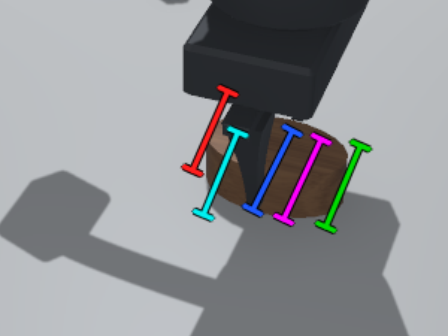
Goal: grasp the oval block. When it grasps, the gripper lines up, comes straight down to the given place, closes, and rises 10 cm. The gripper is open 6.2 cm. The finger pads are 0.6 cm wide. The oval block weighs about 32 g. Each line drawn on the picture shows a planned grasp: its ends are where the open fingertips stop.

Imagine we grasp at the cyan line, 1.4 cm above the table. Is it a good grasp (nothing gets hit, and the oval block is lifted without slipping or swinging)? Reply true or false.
false
